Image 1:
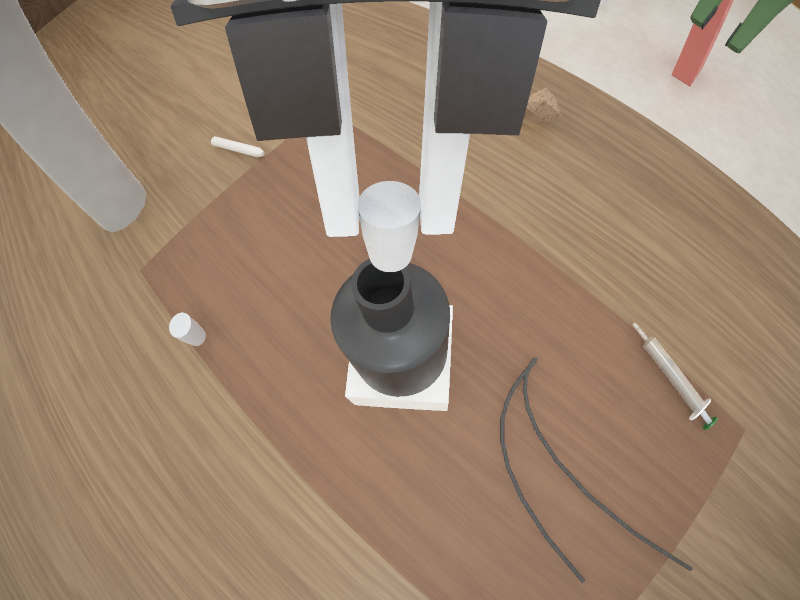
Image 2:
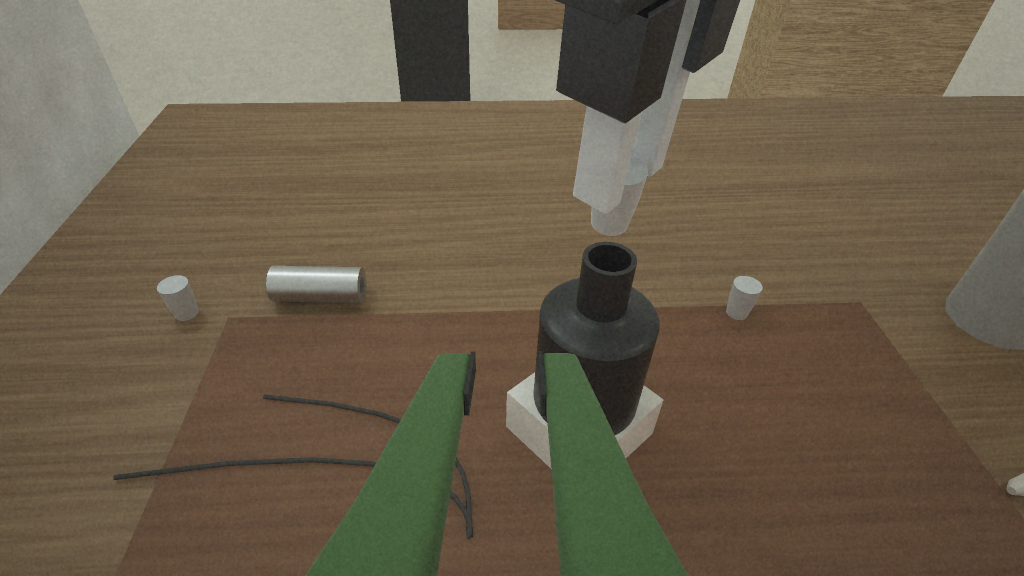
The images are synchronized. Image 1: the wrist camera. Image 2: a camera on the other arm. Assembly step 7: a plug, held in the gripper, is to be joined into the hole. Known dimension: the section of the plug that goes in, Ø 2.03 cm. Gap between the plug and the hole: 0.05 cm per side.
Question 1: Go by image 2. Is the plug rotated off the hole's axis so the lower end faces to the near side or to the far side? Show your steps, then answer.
If it were straight, the plug would be seen about 56° from end-on
It's seen about 49° from end-on
Its back end leans 56 - 49 = 7° to the near side, so its lower end points to the far side
Answer: far side
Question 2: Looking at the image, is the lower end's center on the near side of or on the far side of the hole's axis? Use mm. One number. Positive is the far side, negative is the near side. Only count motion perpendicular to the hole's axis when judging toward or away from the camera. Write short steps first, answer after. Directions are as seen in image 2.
Image 2: lower end at (609, 223), hole at (609, 257)
Image 1: lower end at (390, 254), hole at (380, 282)
Let g be the gap along the axis, d the offset away from image 2's camera, and s the offset to the right in image 2
s ≈ -3.0 mm
In image 2 it looks 15.5 mm out along the axis: 0.79 g + 0.61 d = 15.5
In image 1 it looks 6.8 mm across the axis (right is positive): -0.97 d - 0.24 s = 6.8
Solving: g = 24.5 mm, d = -6.3 mm
Answer: -6.3
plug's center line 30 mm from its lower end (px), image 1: (389, 204)
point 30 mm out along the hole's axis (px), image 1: (370, 249)
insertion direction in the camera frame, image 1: [0.08, 0.39, 0.92]
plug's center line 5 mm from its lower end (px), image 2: (611, 214)
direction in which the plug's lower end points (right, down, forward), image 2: [-0.03, 0.64, 0.76]
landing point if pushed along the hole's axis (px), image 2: (602, 264)
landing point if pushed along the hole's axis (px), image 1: (396, 280)
